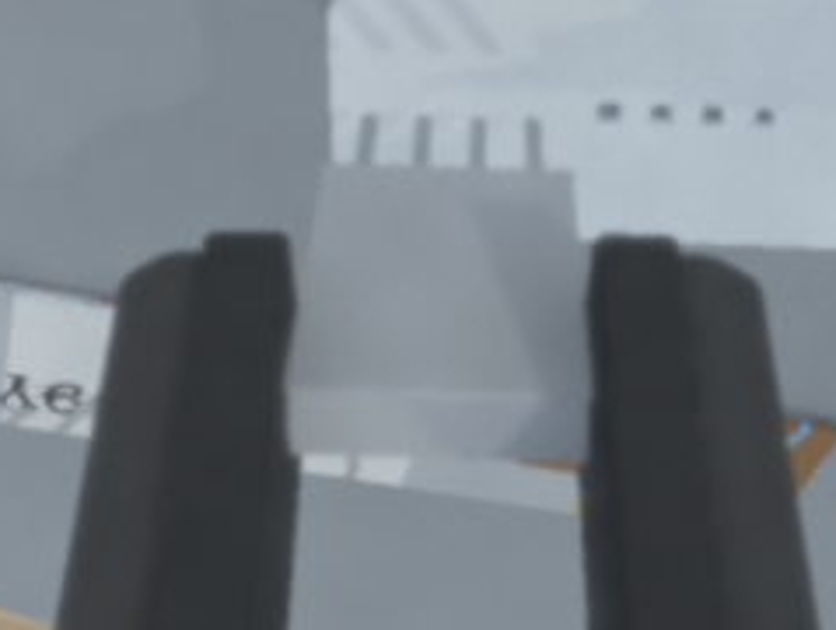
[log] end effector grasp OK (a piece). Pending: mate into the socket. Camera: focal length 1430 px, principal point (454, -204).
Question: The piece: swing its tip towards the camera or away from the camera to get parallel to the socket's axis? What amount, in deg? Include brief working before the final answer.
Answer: If it were straight, the piece would be seen about 48° from end-on
It's seen about 34° from end-on
Its rear end leans 48 - 34 = 14° towards the camera, so its tip points away from the camera
Answer: towards, 14°
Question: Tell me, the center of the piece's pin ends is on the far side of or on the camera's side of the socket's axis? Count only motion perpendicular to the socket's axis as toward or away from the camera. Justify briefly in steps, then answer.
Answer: Tip at (451, 122), socket at (688, 115)
Gap along the axis ≈ 4.3 mm
Pushed straight in, it lands at (452, 88)
Its miss has a component of 36.9 px towards the camera
Scale that way ≈ 7.16 px/mm
Offset = 36.9 / 7.16 = 5.2 mm
Answer: camera's side
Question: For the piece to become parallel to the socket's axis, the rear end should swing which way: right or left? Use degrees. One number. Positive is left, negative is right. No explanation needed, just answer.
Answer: 1
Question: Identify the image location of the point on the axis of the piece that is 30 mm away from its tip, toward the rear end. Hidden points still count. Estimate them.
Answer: (440, 354)
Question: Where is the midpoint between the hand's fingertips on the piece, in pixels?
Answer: (440, 313)
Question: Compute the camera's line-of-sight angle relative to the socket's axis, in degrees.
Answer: 48°
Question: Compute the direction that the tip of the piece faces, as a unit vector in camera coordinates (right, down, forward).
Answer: [0.02, -0.36, 0.93]
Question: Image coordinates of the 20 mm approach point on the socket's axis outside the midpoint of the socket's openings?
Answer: (713, 292)
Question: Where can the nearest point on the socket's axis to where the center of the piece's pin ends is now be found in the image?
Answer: (692, 150)
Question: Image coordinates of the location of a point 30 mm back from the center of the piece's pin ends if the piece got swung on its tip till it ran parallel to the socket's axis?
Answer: (441, 421)
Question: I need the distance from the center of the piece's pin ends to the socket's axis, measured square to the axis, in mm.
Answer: 23.2 mm
